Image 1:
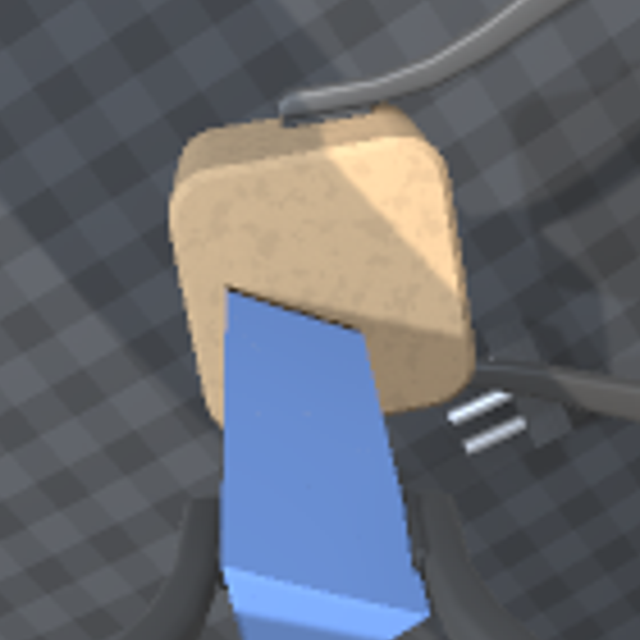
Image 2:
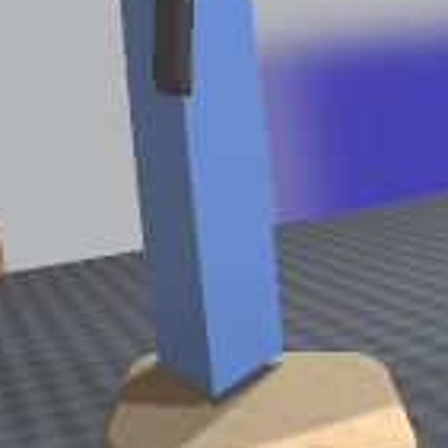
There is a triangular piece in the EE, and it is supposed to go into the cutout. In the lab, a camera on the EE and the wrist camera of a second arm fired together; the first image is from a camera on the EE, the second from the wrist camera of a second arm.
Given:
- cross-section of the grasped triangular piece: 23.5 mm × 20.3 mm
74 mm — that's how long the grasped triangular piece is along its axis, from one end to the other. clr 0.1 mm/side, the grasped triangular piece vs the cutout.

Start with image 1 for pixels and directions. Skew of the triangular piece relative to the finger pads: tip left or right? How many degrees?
left, 3°

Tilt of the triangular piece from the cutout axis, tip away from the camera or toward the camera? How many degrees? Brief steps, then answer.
If it were straight, the triangular piece would be seen about 22° from end-on
It's seen about 27° from end-on
Its rear end leans 27 - 22 = 5° away from the camera, so its tip points toward the camera
=> toward, 5°

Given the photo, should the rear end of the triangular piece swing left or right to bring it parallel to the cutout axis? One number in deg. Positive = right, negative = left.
1
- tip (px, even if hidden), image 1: [280, 346]
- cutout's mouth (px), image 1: [279, 344]
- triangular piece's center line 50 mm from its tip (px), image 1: [295, 520]
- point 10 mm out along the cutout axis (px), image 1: [282, 367]
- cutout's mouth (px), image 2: [218, 376]
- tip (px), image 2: [218, 370]
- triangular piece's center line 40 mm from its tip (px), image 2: [195, 146]
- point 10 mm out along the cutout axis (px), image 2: [217, 324]
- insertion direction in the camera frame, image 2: [0.00, 1.00, 0.06]
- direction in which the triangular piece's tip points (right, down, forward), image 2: [0.09, 1.00, 0.04]
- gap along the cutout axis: 1.2 mm
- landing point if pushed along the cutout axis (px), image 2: [218, 377]
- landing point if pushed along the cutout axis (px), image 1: [279, 343]

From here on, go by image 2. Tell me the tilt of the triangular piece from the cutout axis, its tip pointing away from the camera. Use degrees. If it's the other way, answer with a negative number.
-1
